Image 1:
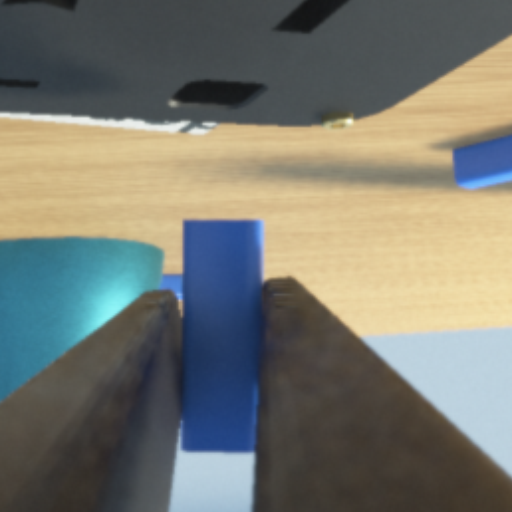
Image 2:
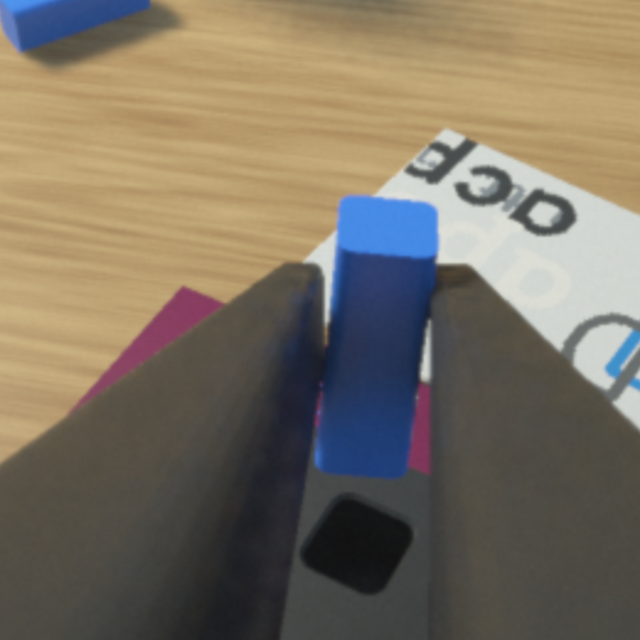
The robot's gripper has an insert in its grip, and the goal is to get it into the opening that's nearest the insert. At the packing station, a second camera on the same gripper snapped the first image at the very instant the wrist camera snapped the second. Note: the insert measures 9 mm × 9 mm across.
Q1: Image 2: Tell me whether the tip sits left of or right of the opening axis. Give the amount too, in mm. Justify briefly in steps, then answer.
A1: Tip at (362, 443), opening at (359, 542)
Gap along the axis ≈ 14.9 mm
Pushed straight in, it lands at (363, 531)
Its miss has a component of 3.8 px right
Scale that way ≈ 9.53 px/mm
Offset = 3.8 / 9.53 = 0.4 mm
Answer: 0.4 mm right
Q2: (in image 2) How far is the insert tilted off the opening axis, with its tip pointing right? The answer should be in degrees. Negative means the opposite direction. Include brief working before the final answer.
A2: Tip at (362, 443)
20 mm back along its center line: (381, 279)
If it were straight, that would be at (361, 303)
The difference has a component of 20.7 px right
At about 11.09 px/mm, that's 20.7 / 11.09 = 1.9 mm
Its rear end leans asin(1.9 / 20) = 5° that way, so its tip points left
Answer: -5
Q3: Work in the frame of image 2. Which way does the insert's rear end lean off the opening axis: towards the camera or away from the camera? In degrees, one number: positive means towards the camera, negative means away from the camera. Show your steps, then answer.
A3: Tip at (362, 443)
20 mm back along its center line: (381, 279)
If it were straight, that would be at (361, 303)
The difference has a component of 27.1 px away from the camera
At about 8.09 px/mm, that's 27.1 / 8.09 = 3.3 mm
Its rear end leans asin(3.3 / 20) = 9° that way, so its tip points towards the camera
Answer: -9
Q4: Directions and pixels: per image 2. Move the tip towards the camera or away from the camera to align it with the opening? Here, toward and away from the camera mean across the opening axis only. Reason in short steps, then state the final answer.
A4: Image 2: tip at (362, 443), opening at (359, 542)
Image 1: tip at (223, 220), opening at (217, 95)
Let g be the gap along the axis, d the offset away from image 2's camera, and s the offset to the right in image 2
s ≈ 0.4 mm
In image 2 it looks 9.3 mm out along the axis: 0.55 g + 0.83 d = 9.3
In image 1 it looks 14.6 mm out along the axis: 0.95 g + 0.31 d + 0.04 s = 14.6
Solving: g = 14.9 mm, d = 1.3 mm
Answer: towards
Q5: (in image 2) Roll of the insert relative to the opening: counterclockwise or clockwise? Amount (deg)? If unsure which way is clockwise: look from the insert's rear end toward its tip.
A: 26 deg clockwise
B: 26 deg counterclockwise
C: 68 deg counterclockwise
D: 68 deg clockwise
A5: B
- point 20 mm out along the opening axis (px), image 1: (228, 261)
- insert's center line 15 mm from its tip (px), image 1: (223, 349)
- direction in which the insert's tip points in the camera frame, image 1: [0.00, -1.00, 0.06]
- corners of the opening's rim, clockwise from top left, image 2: (342, 490), (420, 526), (377, 598), (296, 559)
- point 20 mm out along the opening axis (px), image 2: (358, 421)
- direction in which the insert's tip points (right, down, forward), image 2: [-0.11, 0.87, 0.49]
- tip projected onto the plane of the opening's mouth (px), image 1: (215, 99)
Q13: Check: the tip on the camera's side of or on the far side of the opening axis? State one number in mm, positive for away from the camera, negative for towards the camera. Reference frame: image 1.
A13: +1.4
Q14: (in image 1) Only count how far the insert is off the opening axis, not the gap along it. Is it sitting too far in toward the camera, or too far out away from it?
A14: Too far out away from it
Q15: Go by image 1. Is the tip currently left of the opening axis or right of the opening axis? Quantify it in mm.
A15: 0.2 mm left
